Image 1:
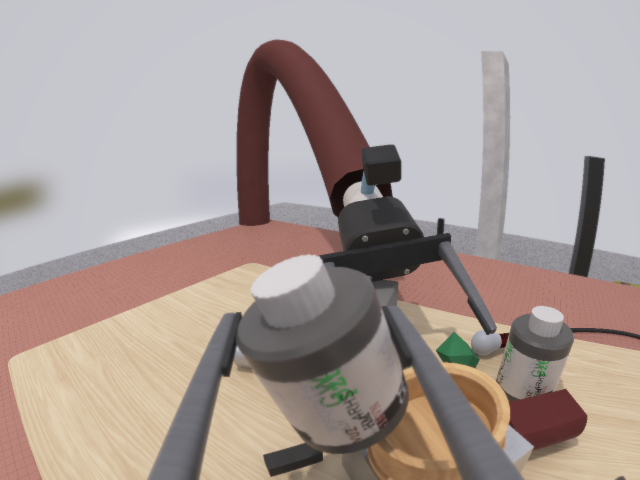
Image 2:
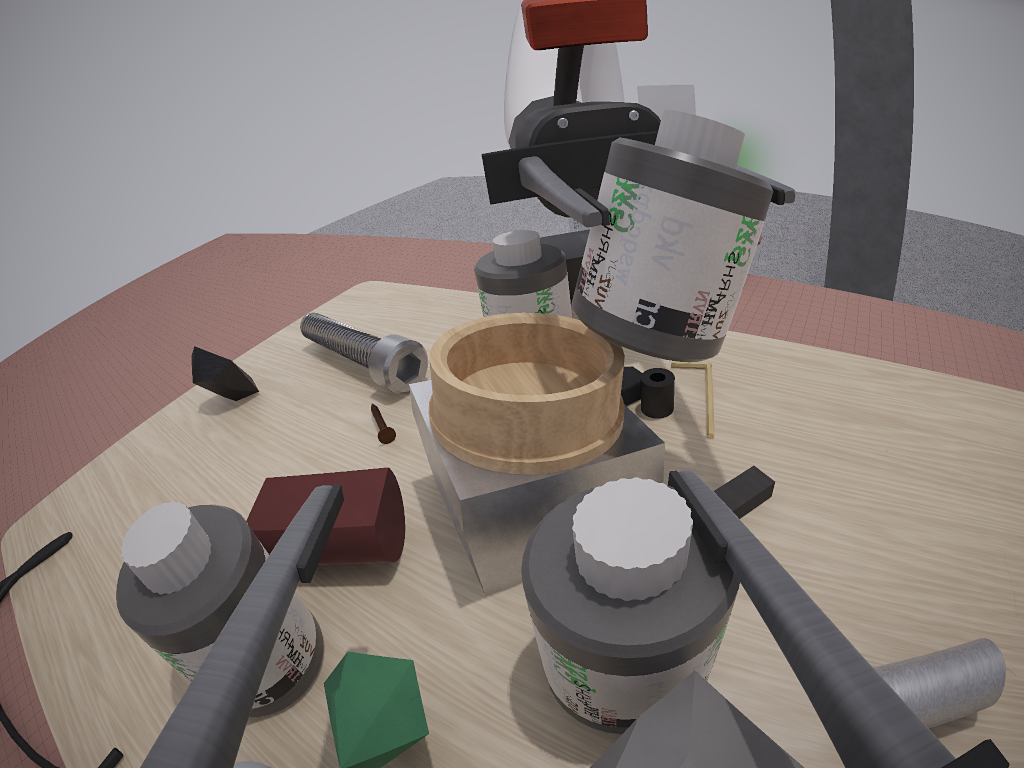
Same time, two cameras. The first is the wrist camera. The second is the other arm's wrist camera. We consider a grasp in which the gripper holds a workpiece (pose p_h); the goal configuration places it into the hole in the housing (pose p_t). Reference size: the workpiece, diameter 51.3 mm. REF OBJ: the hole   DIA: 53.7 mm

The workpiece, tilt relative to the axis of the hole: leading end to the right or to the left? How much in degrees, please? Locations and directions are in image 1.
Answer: Right, 11°
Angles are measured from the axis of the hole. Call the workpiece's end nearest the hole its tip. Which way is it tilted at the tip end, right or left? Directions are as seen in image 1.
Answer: right
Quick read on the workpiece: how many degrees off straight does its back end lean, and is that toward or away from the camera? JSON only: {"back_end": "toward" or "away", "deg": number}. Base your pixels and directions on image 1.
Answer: {"back_end": "toward", "deg": 4}
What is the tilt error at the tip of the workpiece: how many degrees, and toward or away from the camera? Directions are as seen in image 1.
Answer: 4° away from the camera
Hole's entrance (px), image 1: (439, 409)
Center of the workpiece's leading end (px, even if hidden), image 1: (351, 406)
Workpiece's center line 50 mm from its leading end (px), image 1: (307, 320)
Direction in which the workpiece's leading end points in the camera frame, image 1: [0.36, 0.87, 0.34]
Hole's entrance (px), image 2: (527, 349)
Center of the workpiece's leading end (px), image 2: (645, 328)
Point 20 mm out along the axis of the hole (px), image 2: (527, 293)
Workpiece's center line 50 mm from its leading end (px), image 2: (688, 180)
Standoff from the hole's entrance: 9 mm
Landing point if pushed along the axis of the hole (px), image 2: (642, 352)
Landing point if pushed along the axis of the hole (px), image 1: (353, 418)
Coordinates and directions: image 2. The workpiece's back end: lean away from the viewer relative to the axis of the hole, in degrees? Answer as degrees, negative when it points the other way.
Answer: 4
